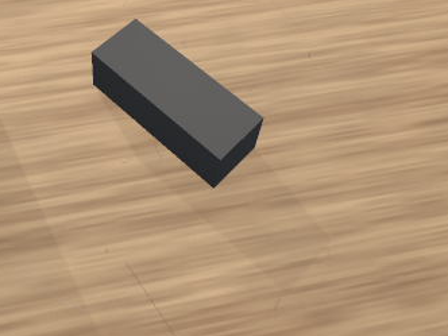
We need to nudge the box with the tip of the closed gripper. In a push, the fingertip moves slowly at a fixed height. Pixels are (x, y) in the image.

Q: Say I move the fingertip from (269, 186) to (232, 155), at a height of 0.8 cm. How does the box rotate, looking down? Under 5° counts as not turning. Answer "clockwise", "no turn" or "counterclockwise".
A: no turn
